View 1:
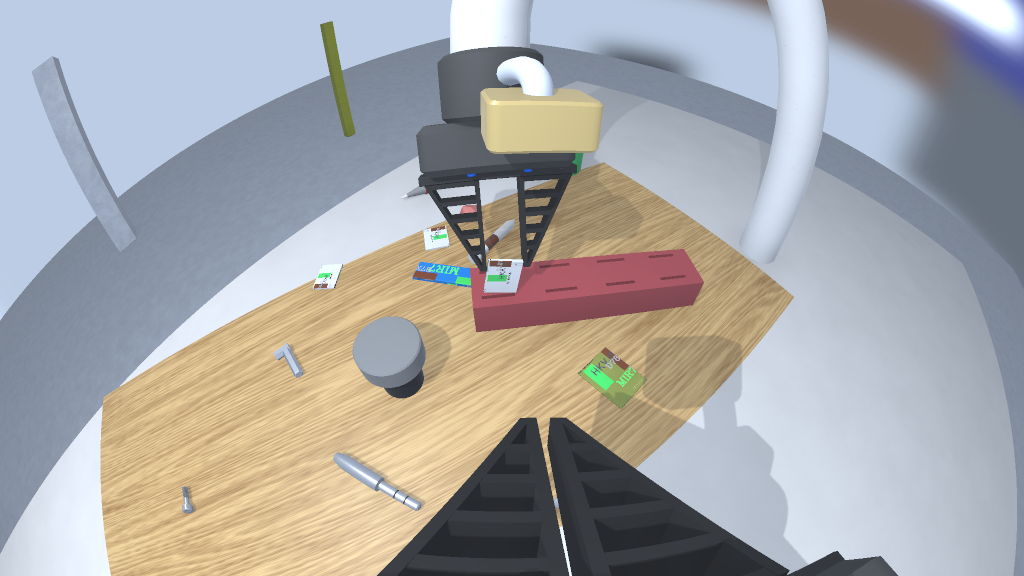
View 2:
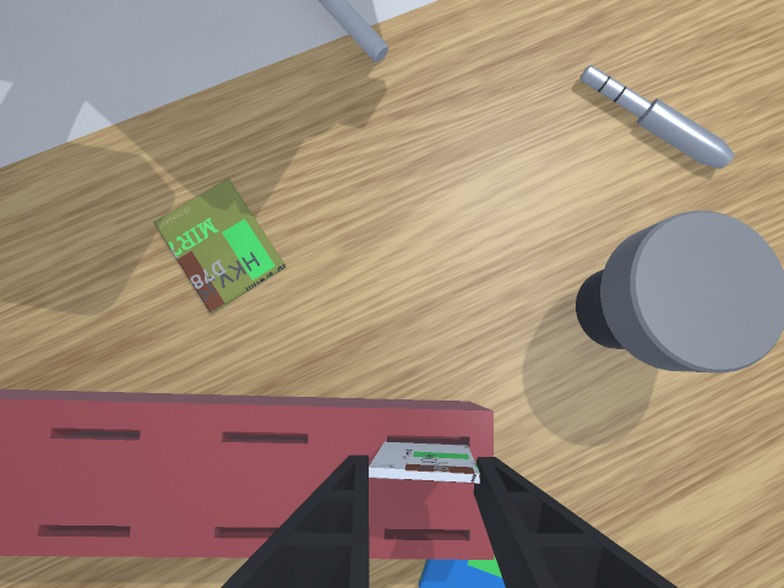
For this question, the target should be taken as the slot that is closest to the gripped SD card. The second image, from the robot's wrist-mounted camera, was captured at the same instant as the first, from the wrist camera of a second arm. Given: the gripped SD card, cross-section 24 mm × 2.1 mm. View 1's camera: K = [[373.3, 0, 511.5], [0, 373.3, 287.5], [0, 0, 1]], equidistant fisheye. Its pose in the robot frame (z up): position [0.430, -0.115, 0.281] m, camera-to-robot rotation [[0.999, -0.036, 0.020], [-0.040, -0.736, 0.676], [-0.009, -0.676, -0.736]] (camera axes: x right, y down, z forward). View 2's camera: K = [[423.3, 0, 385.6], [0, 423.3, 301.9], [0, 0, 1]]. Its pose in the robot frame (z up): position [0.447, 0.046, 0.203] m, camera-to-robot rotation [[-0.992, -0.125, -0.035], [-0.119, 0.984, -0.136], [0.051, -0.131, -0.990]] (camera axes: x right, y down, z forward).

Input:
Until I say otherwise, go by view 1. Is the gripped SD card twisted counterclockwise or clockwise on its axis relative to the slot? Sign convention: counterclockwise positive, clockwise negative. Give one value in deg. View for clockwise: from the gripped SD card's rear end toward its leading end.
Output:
0
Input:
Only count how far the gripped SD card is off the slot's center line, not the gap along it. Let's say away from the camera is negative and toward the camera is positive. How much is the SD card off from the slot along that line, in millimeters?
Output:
-1.2 mm
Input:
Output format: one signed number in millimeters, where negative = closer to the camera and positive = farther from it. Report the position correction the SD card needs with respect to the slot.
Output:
-1.2
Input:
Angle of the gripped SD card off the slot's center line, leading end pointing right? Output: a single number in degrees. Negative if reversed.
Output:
-9
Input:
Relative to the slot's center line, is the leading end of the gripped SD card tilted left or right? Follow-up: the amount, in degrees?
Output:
left, 9°
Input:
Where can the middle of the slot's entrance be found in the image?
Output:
(498, 296)
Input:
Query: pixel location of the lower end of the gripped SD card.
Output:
(499, 291)
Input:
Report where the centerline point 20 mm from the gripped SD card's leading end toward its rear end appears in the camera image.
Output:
(503, 272)
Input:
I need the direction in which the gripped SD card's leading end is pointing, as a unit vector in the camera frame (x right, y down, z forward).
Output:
[-0.15, 0.68, 0.72]
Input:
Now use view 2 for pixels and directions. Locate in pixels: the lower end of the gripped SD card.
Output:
(425, 447)
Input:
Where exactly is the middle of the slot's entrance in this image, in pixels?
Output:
(428, 441)
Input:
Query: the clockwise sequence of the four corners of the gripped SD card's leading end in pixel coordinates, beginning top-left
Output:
(384, 441), (467, 445), (467, 453), (384, 449)
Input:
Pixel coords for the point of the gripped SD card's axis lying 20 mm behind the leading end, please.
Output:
(424, 463)
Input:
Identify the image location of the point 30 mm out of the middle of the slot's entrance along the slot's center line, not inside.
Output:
(448, 466)
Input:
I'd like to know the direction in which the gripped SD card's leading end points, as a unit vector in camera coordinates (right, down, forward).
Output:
[0.11, 0.15, 0.98]
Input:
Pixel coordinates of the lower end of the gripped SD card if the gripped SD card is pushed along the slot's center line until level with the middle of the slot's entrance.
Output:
(424, 444)
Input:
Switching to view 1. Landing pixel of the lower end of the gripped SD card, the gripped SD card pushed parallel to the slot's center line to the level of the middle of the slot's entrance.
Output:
(500, 294)
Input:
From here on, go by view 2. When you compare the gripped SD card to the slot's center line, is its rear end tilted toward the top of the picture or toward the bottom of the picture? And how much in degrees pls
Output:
up, 1°
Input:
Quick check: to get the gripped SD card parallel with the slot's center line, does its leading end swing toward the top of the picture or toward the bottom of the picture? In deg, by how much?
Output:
up, 1°
